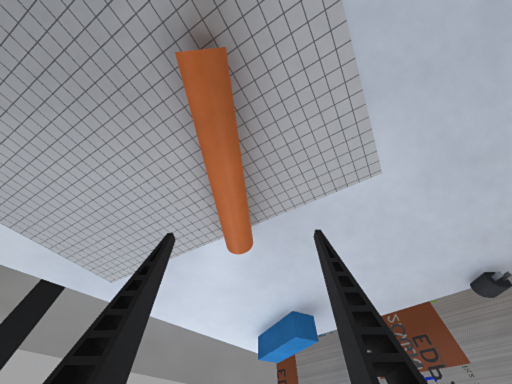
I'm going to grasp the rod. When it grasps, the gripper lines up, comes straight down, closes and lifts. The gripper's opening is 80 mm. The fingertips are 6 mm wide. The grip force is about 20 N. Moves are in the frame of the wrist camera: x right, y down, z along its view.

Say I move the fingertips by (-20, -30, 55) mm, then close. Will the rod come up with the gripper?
No.

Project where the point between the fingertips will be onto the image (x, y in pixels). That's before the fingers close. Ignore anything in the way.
(223, 185)

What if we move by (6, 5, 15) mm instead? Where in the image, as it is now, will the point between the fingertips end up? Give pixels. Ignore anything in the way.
(254, 238)

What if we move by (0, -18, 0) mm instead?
(243, 203)

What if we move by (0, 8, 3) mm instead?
(244, 248)

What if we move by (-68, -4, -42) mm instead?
(48, 249)
